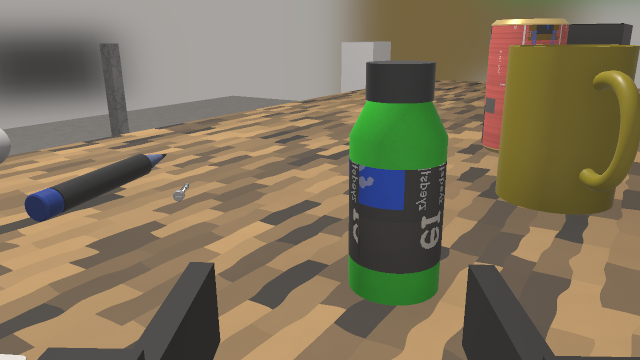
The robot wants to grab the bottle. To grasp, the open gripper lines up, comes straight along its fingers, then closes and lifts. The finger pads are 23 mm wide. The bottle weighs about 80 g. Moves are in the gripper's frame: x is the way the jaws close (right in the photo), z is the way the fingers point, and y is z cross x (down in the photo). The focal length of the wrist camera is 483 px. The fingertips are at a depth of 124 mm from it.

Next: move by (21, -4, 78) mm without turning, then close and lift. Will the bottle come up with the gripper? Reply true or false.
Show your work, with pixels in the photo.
Open fingertips: (314, 191) and (469, 192)
Their height above the table: 48 mm
Way in: clear.
The fingers overlap it by 7 mm from their tips.
They meet a corner or a slope.
That's too steep for friction to hold.
Answer: false

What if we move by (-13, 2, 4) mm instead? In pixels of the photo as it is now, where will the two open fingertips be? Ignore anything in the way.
(175, 298) and (409, 301)

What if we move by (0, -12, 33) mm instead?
(240, 213) and (440, 214)

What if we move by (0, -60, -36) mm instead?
(134, 77) and (553, 74)

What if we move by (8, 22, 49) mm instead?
(275, 284) and (447, 286)
